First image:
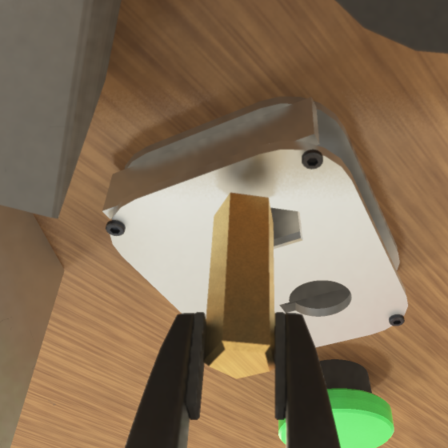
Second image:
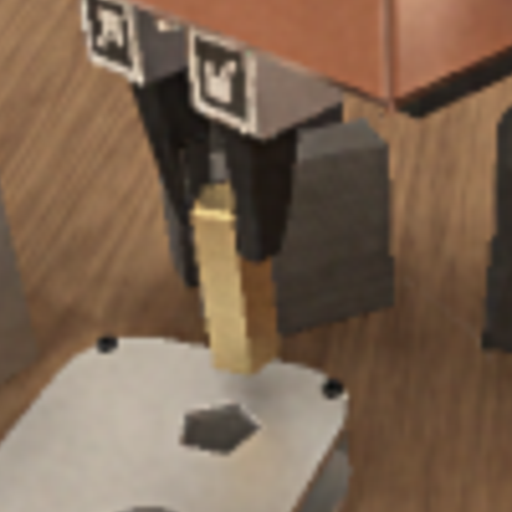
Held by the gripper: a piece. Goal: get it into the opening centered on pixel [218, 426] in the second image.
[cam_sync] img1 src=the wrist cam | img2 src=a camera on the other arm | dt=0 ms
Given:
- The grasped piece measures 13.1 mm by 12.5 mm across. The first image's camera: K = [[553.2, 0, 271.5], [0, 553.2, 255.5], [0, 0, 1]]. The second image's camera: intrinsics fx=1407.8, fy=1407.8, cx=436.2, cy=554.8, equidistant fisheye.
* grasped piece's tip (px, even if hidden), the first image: (245, 209)
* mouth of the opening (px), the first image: (272, 228)
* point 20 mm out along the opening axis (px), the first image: (272, 296)
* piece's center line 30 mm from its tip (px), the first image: (242, 328)
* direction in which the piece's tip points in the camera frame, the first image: [-0.01, -0.78, 0.63]
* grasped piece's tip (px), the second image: (245, 359)
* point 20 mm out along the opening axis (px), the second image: (206, 342)
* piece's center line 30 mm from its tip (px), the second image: (229, 230)
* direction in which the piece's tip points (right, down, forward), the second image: [0.01, 0.69, 0.73]
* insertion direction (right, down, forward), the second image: [0.01, 0.70, 0.72]
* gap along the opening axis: 6.0 mm
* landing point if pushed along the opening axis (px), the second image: (248, 383)
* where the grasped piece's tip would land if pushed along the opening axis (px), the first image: (246, 190)
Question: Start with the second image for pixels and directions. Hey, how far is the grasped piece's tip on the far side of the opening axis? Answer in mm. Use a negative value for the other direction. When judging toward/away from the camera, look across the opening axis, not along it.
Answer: 12.0
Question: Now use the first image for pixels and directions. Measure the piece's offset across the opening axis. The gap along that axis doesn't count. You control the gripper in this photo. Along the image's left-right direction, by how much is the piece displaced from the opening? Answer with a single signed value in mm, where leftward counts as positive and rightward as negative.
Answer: +6.2 mm
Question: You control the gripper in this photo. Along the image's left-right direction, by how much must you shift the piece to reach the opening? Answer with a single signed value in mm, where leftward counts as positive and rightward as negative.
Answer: -6.2 mm
